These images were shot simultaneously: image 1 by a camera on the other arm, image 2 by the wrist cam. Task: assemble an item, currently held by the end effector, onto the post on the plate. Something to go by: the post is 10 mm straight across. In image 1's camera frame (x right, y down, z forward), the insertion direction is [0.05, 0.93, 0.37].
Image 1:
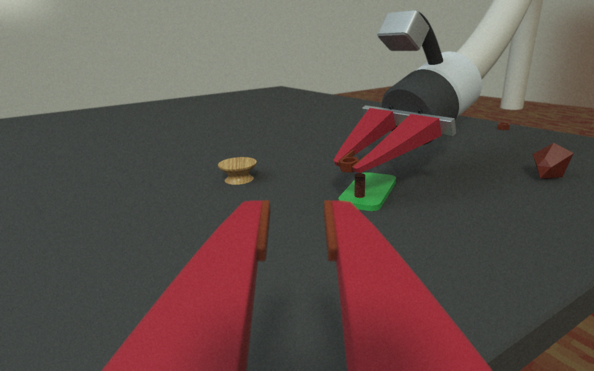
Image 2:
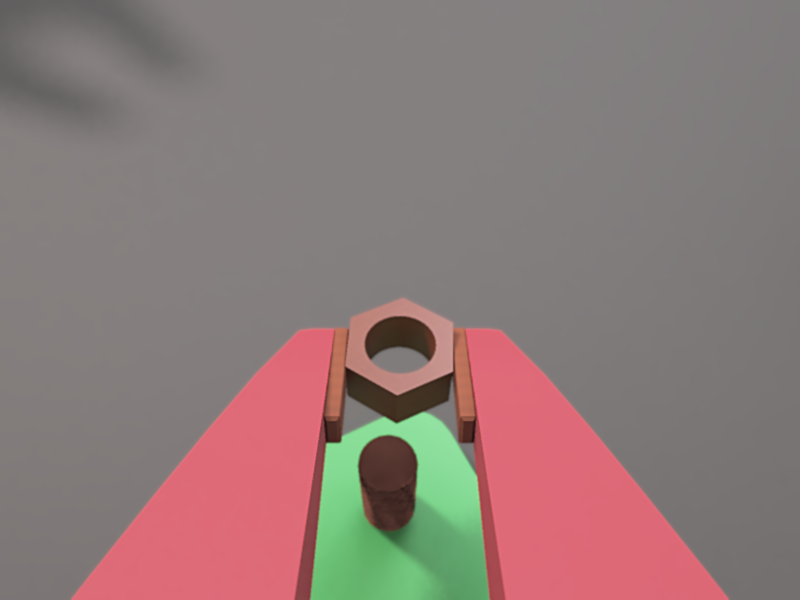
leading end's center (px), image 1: (349, 169)
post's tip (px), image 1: (360, 174)
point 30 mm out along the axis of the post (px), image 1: (360, 143)
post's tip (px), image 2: (387, 461)
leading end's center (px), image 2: (399, 375)
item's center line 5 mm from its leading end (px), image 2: (400, 357)
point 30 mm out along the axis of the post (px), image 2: (384, 369)
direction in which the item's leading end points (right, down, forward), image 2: [-0.02, 0.64, 0.77]
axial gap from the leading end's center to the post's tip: 8.0 mm
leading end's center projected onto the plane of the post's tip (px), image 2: (399, 397)
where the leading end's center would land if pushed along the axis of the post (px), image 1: (349, 177)

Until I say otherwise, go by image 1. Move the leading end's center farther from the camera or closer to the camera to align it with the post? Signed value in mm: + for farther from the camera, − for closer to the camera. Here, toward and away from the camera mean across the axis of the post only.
6.9

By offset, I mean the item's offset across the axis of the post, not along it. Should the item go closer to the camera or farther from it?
Farther

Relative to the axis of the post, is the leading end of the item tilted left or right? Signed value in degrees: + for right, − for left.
4

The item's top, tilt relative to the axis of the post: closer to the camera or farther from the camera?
closer

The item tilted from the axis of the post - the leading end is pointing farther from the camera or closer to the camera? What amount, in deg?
3 degrees farther

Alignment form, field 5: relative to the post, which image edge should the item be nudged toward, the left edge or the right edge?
Right edge

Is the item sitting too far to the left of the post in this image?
Yes
